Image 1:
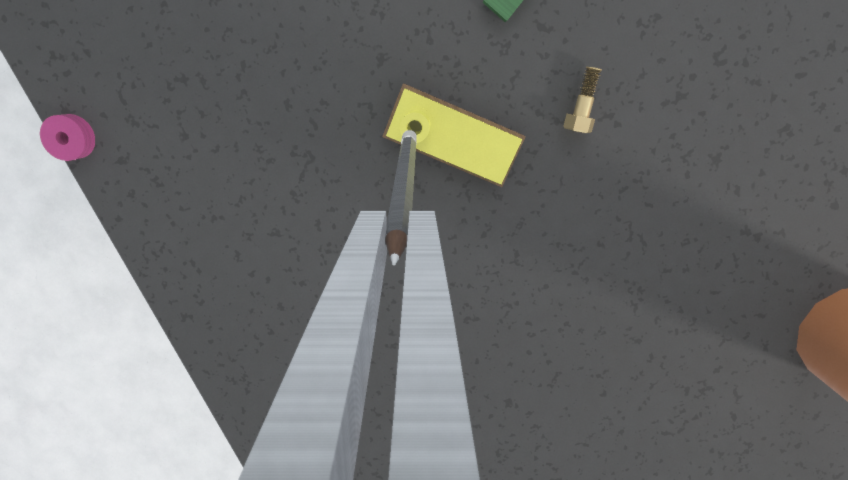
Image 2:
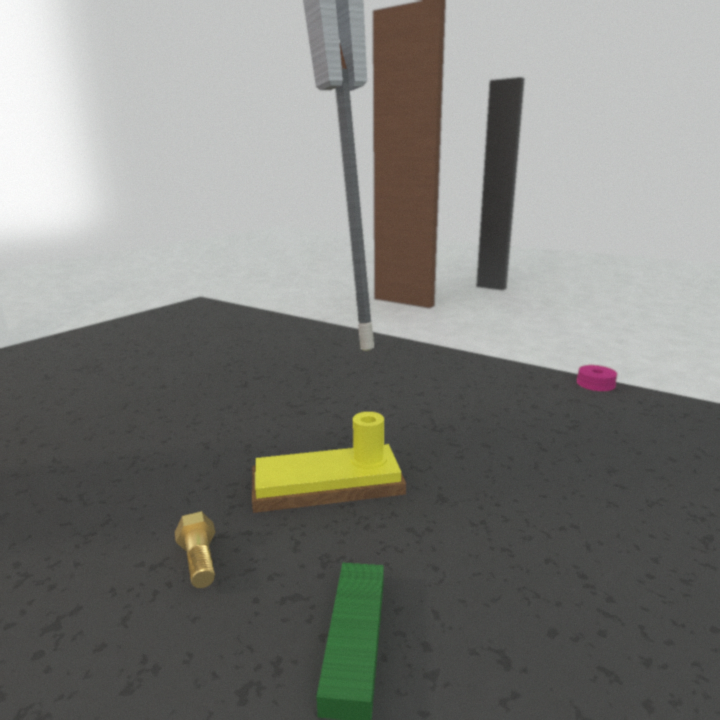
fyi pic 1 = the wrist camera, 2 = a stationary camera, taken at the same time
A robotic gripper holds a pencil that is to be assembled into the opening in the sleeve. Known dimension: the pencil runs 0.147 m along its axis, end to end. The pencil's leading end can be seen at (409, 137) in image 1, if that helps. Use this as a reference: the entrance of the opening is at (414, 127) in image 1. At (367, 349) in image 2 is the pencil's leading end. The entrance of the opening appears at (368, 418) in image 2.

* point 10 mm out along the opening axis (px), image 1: (413, 129)
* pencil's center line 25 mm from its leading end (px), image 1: (408, 148)
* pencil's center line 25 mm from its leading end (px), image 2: (362, 302)
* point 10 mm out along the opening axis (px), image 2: (368, 402)
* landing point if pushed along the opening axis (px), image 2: (368, 417)
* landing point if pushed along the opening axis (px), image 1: (413, 129)
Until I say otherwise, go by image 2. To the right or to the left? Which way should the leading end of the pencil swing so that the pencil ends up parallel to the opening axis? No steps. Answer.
left
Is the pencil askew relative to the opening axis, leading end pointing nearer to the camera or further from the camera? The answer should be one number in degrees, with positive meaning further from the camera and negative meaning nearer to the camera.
-4
